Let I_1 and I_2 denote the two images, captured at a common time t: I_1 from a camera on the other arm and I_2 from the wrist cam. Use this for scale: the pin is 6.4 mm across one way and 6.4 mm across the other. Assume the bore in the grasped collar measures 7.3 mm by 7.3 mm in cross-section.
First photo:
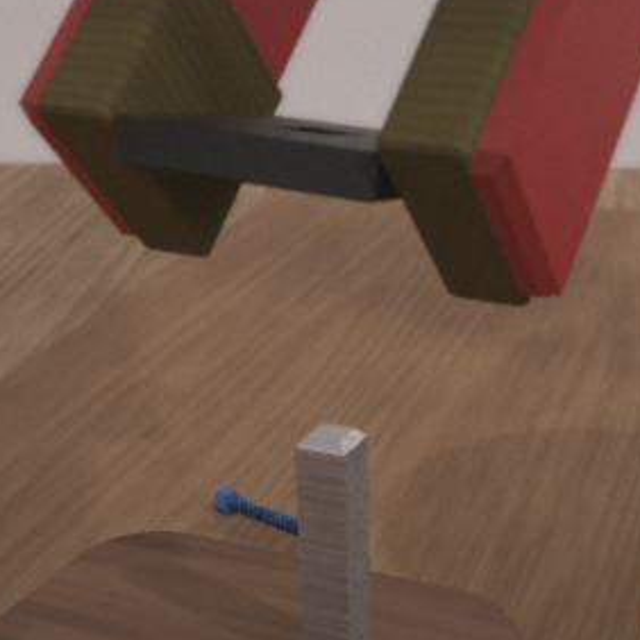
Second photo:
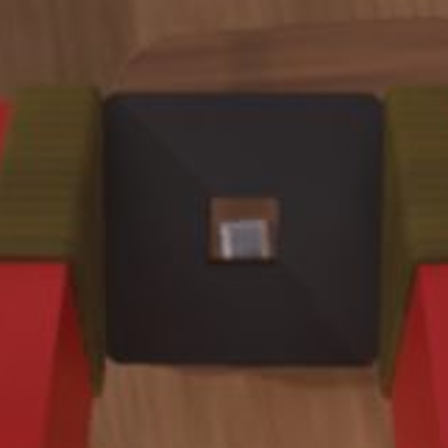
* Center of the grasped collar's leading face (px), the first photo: (313,176)
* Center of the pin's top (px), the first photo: (331,432)
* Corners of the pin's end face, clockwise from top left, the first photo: (307,436), (322,423), (354,428), (339,441)
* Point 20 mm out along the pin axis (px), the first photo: (326,266)
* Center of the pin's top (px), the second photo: (245,244)
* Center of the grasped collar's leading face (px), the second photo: (243,225)
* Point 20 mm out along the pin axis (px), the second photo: (245,246)
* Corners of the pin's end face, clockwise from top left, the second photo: (229,230), (258,228), (261,257), (231,260)
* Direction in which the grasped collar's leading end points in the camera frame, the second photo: [0.05, -0.12, 0.99]
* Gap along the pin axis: 30.5 mm
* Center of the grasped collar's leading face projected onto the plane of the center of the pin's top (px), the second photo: (243,226)
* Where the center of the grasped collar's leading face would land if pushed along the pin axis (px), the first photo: (322,440)
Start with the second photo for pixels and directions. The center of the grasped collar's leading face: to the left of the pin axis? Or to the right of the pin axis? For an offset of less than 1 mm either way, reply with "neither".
neither
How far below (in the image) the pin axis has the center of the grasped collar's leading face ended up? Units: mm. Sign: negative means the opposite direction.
-2.5
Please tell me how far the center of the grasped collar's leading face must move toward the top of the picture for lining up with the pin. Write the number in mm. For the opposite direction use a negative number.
-2.5
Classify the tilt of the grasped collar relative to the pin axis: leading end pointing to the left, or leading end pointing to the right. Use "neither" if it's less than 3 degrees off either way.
neither
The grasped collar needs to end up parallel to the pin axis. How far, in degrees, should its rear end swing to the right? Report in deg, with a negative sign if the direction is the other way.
+2
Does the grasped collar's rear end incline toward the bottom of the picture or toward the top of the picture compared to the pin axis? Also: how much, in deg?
10 degrees down
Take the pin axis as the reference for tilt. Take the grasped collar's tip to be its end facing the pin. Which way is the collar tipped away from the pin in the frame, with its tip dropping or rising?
rising
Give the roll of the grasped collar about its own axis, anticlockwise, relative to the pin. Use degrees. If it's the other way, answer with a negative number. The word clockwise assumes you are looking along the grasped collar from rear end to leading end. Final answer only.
-5
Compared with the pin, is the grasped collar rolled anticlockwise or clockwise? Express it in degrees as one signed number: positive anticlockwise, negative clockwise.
-5
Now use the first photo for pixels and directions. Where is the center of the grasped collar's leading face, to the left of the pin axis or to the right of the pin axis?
Left
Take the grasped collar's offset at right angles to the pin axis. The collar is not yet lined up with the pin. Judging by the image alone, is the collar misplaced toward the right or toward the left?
Toward the left
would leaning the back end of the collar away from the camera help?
no
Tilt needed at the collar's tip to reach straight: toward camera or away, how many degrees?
Away, 8°
